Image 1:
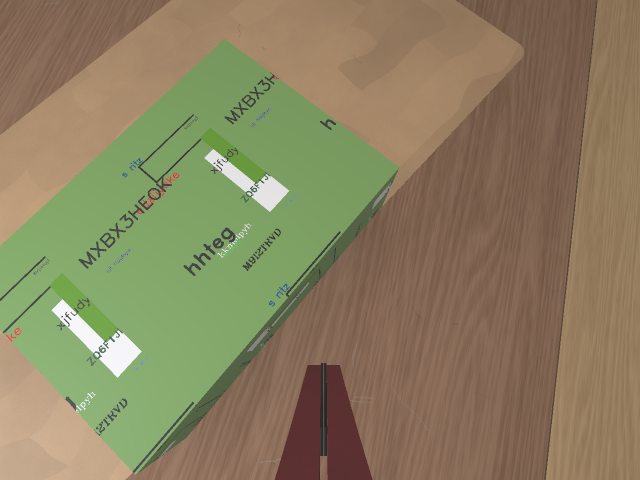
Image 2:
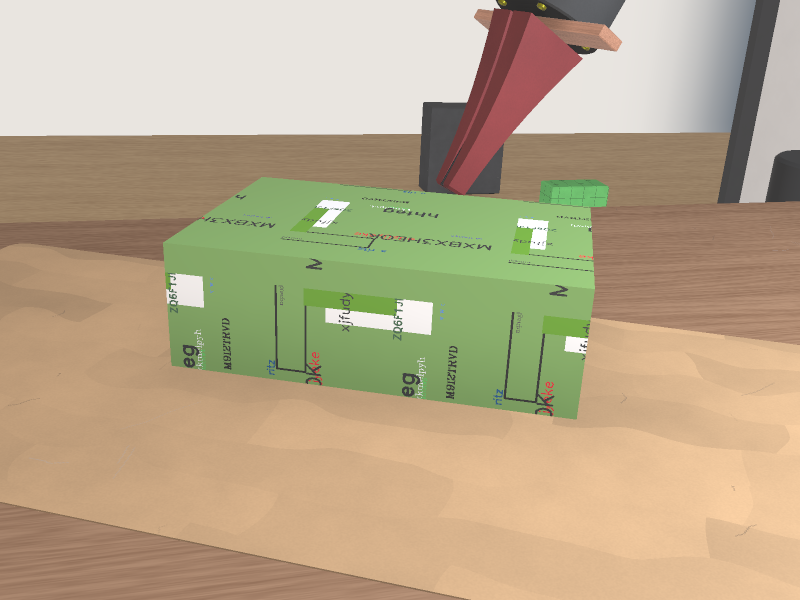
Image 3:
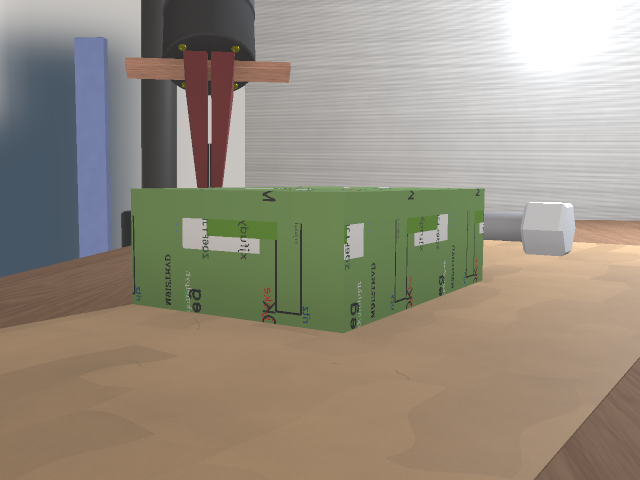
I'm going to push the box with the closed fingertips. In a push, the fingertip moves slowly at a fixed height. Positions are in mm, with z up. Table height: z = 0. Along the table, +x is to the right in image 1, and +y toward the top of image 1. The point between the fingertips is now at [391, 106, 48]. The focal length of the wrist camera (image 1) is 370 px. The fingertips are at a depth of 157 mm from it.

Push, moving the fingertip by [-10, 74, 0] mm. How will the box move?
It slides, and turns counterclockwise by about 20° (seen from above).
